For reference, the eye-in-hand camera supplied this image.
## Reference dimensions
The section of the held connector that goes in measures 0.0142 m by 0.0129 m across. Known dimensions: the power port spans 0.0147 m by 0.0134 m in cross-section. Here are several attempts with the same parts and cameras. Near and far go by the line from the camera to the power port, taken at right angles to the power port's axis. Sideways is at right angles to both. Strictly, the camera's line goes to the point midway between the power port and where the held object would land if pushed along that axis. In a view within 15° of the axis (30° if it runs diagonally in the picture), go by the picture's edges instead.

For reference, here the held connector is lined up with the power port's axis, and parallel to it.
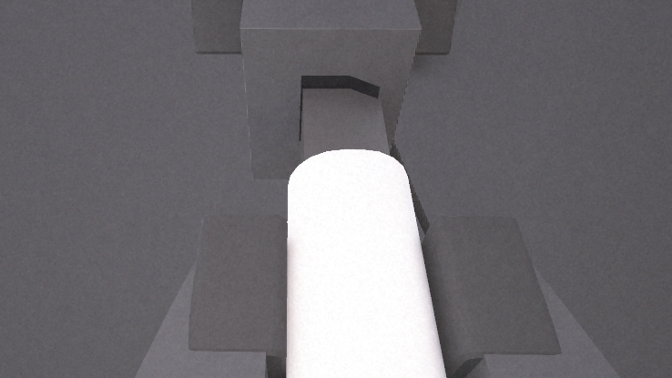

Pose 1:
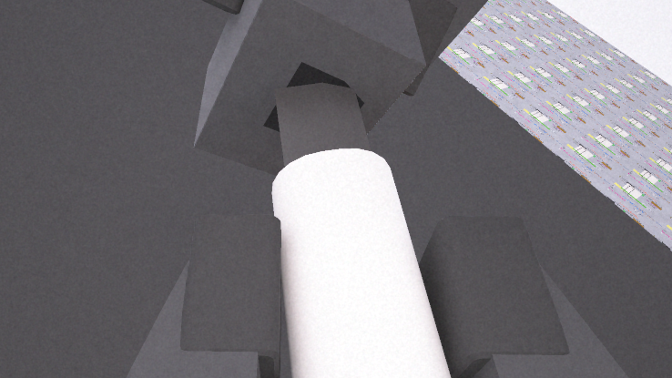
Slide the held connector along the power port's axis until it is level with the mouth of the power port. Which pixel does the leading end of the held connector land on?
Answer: (315, 110)
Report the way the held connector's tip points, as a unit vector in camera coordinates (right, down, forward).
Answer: [-0.10, -0.84, 0.53]

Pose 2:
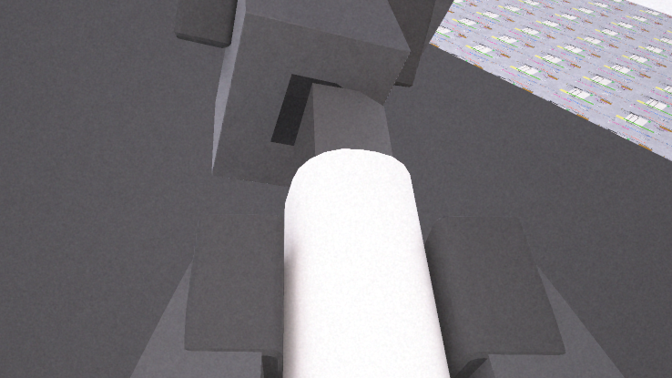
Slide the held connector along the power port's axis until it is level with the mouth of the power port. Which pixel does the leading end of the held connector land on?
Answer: (335, 109)
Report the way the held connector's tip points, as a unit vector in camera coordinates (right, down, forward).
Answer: [0.01, -0.82, 0.58]

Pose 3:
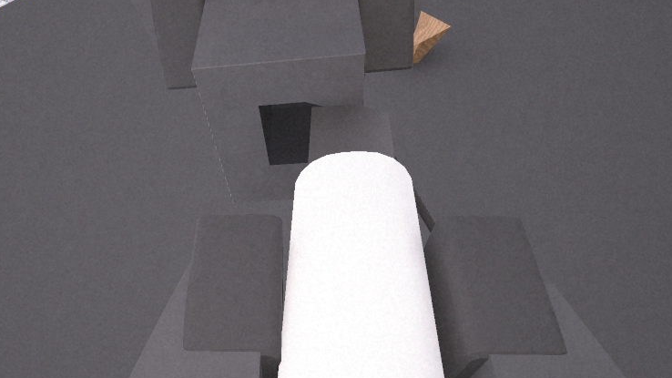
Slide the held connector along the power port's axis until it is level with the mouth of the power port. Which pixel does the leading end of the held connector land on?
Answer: (350, 133)
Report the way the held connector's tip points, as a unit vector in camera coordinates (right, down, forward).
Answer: [0.08, -0.74, 0.67]

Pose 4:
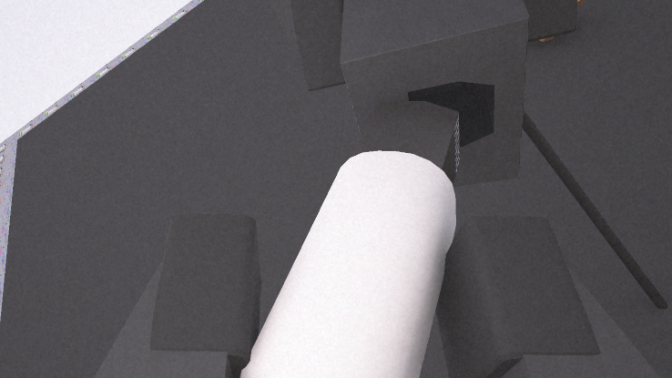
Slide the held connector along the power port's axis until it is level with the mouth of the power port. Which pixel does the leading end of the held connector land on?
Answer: (419, 122)
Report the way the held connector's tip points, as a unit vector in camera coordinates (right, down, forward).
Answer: [0.39, -0.73, 0.56]

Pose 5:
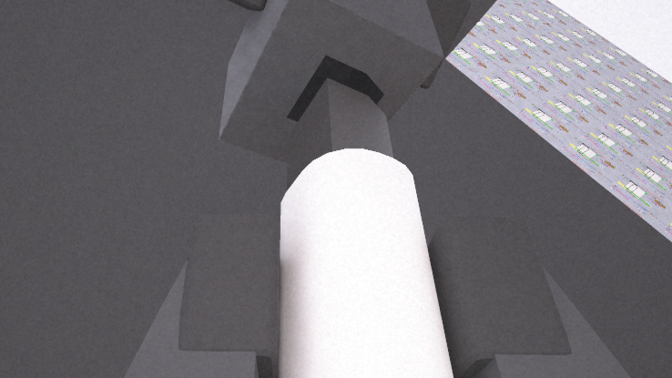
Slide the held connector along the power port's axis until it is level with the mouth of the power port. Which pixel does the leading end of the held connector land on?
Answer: (336, 101)
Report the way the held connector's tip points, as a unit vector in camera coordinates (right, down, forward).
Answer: [0.01, -0.82, 0.58]

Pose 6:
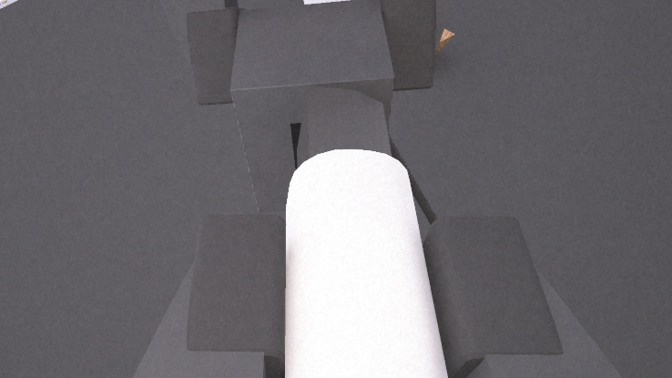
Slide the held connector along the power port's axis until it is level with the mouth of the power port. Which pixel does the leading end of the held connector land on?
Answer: (337, 112)
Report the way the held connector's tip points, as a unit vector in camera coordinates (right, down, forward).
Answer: [0.01, -0.82, 0.58]

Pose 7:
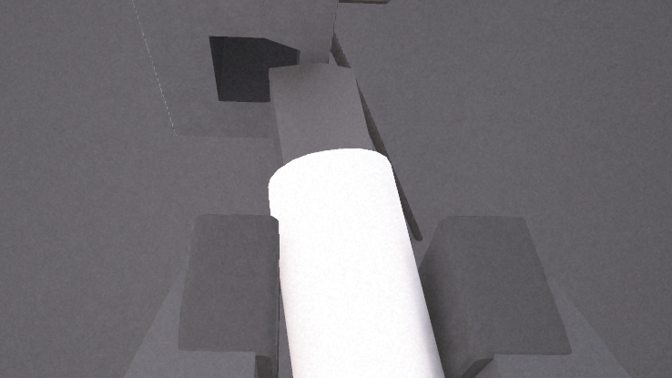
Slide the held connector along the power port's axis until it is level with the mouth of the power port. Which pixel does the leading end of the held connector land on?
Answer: (309, 83)
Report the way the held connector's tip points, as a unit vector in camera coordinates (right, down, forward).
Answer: [-0.13, -0.92, 0.37]
